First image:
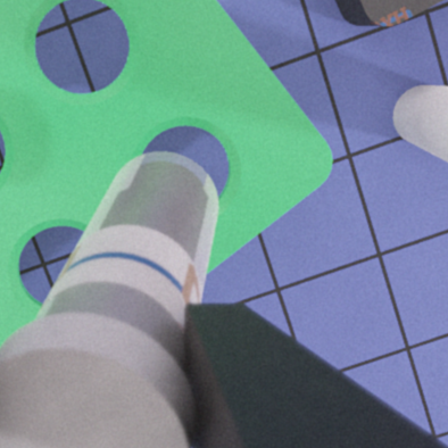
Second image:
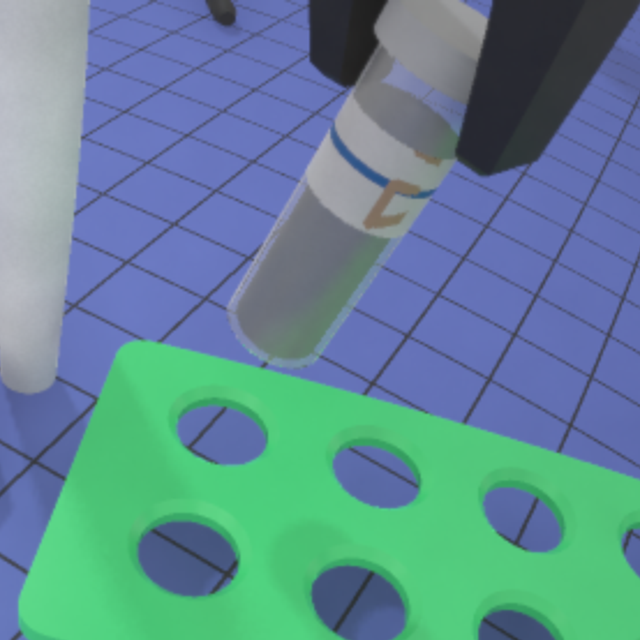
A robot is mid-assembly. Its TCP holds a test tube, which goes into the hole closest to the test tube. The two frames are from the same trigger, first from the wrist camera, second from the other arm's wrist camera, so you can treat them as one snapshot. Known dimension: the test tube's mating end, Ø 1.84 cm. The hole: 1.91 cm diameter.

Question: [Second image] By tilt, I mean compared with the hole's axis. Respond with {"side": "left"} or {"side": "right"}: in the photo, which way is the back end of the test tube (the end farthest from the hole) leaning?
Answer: {"side": "right"}

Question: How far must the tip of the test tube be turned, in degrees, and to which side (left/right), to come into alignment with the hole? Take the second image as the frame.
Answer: 15.0 degrees, right

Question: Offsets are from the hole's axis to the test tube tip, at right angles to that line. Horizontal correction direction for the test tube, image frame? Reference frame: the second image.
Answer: left

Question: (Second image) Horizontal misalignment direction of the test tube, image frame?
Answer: right

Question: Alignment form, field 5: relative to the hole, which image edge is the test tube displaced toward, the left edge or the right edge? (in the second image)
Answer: Right edge

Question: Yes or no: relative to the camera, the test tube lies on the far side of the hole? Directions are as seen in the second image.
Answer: No
